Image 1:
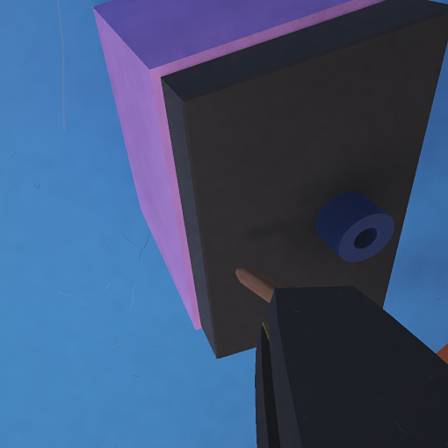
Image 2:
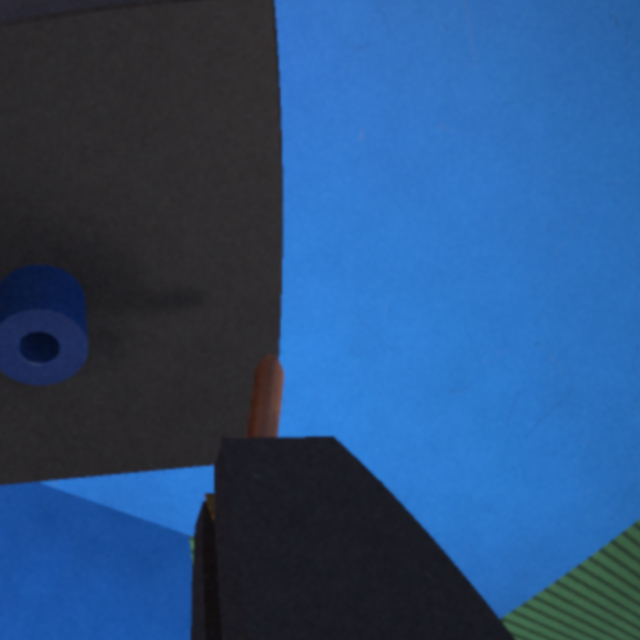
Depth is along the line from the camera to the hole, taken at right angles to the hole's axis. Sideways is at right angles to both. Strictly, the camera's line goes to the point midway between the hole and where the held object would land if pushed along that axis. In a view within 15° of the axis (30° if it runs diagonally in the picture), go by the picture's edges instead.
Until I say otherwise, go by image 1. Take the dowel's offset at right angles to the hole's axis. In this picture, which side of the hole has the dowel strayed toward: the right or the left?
It has strayed toward the left.

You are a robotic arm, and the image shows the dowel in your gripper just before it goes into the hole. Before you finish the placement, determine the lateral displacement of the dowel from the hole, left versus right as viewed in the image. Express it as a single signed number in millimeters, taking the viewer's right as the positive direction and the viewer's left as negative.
-30.6 mm

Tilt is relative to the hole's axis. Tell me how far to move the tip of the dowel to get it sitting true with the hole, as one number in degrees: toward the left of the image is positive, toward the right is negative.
-16°

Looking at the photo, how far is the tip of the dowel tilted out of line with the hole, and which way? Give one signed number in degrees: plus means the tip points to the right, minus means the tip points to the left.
-16°
